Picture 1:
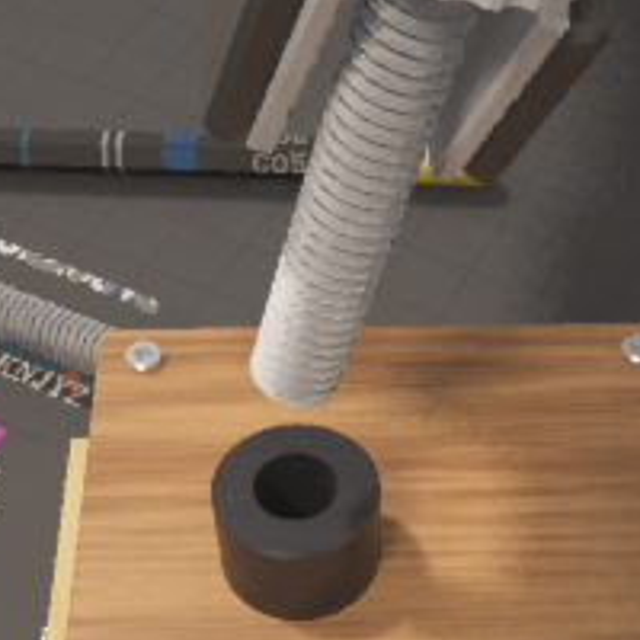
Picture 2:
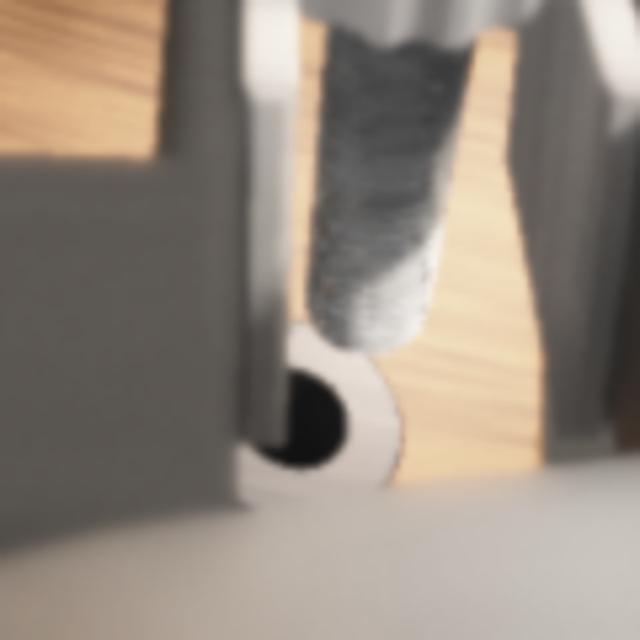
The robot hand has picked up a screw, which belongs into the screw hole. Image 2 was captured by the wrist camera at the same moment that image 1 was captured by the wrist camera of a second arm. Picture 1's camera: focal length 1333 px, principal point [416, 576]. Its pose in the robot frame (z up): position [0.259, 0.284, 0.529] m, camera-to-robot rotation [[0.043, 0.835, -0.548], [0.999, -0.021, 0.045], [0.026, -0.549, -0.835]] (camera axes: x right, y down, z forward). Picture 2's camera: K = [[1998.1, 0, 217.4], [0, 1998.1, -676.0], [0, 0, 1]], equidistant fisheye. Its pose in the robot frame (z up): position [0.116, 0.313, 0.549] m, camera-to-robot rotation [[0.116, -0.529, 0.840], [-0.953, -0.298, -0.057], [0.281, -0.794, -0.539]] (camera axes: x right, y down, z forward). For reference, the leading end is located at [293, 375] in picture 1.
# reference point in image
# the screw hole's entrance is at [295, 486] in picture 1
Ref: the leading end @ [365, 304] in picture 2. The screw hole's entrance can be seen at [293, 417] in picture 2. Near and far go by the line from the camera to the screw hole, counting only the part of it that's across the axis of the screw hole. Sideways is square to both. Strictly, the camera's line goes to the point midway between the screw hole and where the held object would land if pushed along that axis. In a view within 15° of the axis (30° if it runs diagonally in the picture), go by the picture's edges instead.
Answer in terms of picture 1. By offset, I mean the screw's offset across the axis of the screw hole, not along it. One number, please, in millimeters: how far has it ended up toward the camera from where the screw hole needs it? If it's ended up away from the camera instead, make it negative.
+0.6 mm
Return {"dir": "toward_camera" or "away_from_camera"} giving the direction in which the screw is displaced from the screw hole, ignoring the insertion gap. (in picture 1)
{"dir": "toward_camera"}
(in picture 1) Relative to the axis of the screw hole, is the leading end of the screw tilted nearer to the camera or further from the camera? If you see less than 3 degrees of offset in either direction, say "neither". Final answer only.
neither
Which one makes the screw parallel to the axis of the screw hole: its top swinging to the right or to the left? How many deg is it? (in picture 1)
16 degrees left
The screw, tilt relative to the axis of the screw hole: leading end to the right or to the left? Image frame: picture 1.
left
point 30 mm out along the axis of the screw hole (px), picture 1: [276, 254]
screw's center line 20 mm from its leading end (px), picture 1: [354, 195]
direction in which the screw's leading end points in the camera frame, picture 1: [-0.30, 0.56, 0.77]
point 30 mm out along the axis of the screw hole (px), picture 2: [454, 212]
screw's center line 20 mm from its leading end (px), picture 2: [387, 138]
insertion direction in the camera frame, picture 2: [-0.28, 0.79, 0.54]
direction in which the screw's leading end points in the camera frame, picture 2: [0.00, 0.83, 0.56]
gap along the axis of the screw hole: 16.5 mm
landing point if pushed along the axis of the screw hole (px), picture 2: [284, 408]
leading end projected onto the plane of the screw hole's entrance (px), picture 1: [302, 490]
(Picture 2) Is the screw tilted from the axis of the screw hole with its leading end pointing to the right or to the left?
right
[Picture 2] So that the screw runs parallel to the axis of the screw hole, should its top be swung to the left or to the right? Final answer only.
right
